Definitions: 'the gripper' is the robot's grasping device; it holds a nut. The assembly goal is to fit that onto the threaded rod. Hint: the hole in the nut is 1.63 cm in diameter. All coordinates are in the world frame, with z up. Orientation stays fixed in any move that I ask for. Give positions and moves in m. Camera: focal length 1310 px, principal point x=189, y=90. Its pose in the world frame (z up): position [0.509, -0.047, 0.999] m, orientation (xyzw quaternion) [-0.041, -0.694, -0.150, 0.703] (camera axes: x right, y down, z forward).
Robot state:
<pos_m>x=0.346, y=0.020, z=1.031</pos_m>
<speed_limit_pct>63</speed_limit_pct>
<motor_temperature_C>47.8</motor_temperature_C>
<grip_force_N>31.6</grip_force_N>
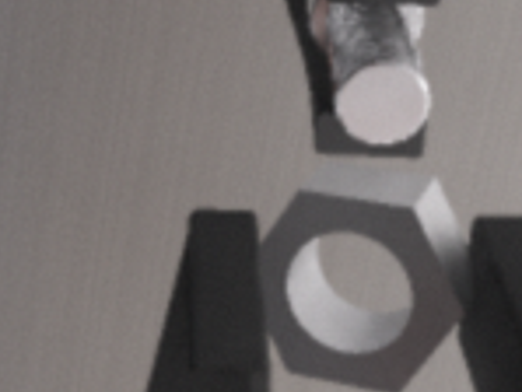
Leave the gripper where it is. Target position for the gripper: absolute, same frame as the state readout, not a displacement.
x=0.346, y=0.020, z=1.031
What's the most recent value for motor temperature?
47.8 C
